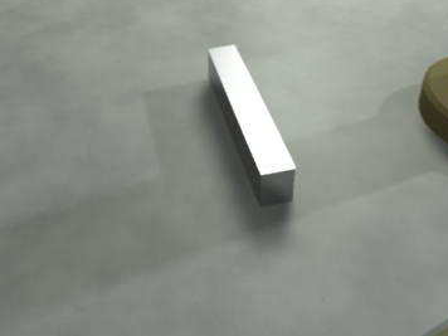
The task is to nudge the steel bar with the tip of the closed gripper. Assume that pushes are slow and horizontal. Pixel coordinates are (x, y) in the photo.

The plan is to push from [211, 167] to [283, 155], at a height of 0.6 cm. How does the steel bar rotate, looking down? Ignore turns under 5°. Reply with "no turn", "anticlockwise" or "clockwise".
anticlockwise
